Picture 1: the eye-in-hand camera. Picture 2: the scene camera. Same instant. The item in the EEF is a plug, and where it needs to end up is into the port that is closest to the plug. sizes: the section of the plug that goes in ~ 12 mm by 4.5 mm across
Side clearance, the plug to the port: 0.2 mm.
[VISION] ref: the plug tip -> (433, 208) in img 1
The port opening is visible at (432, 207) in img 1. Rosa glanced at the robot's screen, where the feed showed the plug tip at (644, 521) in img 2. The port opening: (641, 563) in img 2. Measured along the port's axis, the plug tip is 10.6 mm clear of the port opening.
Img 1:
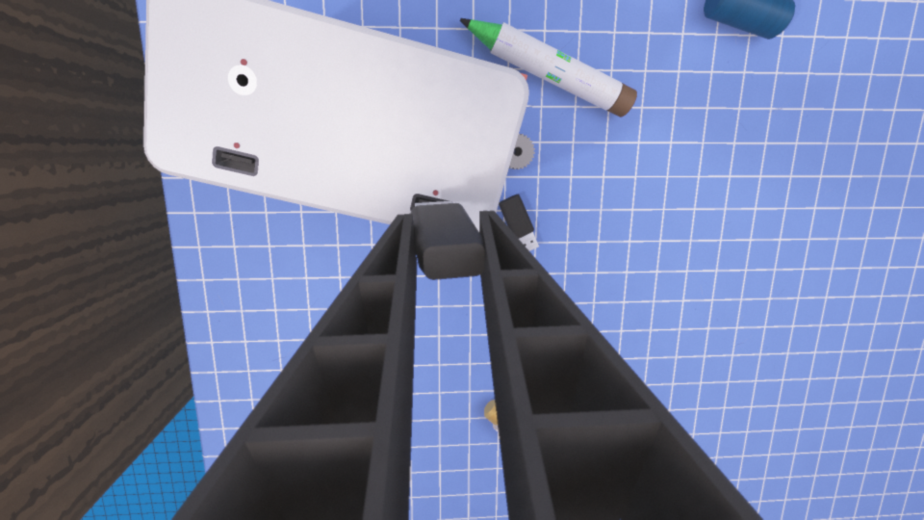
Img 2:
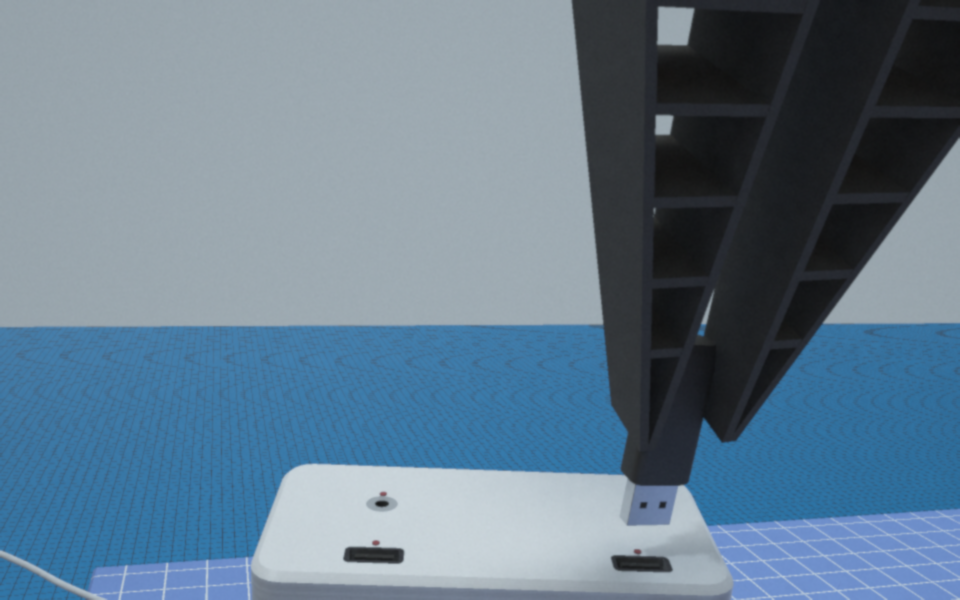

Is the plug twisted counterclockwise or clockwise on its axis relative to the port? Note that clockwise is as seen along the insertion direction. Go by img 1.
counterclockwise

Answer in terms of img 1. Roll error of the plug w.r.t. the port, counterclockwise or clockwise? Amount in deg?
counterclockwise, 16°

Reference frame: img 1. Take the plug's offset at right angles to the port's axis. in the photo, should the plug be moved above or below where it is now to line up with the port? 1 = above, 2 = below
2

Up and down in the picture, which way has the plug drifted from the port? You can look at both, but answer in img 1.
Up

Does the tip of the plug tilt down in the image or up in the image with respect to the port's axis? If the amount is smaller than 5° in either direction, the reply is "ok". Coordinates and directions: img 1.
ok

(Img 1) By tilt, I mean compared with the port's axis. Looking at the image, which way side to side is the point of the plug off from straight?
Left

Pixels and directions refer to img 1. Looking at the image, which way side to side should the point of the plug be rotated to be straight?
Right
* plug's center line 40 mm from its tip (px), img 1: (449, 250)
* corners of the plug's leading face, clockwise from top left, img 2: (618, 517), (661, 516), (670, 525), (626, 526)
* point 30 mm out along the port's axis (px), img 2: (654, 453)
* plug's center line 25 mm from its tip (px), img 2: (664, 428)
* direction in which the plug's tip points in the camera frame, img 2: [-0.15, 0.95, 0.26]
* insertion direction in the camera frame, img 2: [-0.05, 0.96, 0.28]
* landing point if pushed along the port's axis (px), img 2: (640, 558)
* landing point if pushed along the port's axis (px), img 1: (433, 201)
